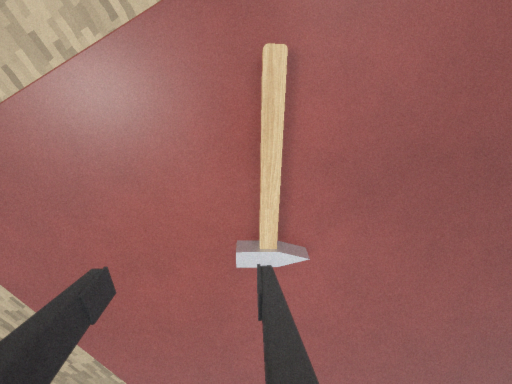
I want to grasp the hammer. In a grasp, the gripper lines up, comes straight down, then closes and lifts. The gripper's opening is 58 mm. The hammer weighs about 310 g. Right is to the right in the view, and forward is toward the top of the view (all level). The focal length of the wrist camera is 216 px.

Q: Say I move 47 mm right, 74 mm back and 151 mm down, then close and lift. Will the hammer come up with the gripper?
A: Yes.
